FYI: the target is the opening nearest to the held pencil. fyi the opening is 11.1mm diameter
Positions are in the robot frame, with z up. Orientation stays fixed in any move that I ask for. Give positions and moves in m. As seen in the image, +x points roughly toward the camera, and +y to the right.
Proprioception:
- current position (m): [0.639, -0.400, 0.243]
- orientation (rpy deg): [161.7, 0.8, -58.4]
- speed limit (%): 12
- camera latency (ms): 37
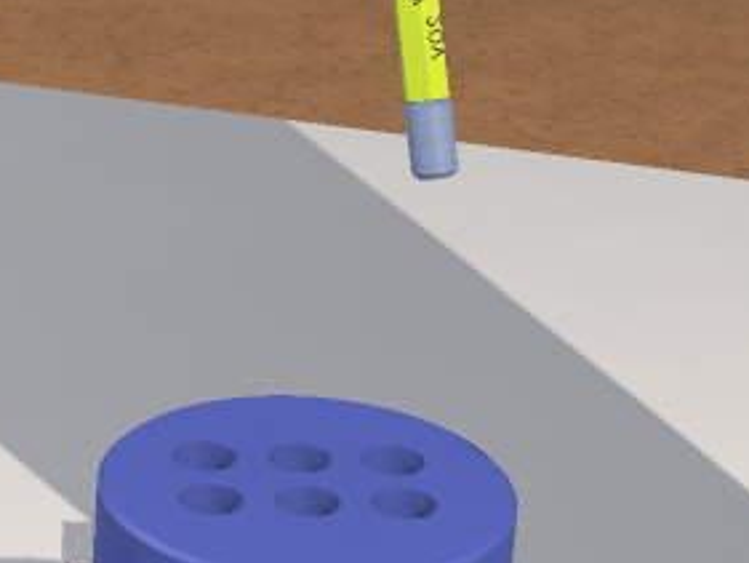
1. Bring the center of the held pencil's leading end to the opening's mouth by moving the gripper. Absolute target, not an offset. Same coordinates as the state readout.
[0.639, -0.401, 0.185]
